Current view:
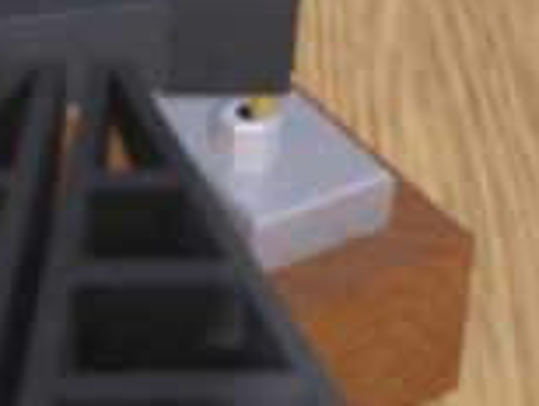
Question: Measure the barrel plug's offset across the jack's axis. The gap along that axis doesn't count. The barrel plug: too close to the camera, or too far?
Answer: Too close
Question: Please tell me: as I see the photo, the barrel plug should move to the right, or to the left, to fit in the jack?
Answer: To the left
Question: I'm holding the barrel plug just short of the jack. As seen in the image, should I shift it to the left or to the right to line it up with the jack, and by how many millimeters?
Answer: To the left, 2.8 mm
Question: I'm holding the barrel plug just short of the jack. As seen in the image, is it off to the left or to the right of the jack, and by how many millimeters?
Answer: To the right, 2.8 mm
